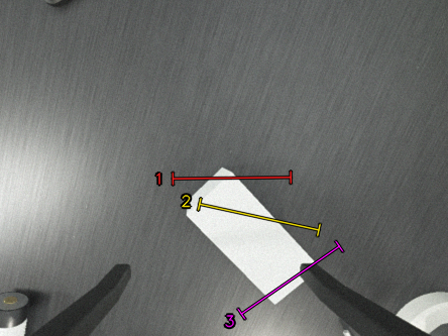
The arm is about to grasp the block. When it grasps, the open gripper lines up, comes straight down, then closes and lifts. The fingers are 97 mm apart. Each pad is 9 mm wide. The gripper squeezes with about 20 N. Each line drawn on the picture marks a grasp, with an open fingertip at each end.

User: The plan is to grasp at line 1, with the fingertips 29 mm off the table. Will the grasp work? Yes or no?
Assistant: No
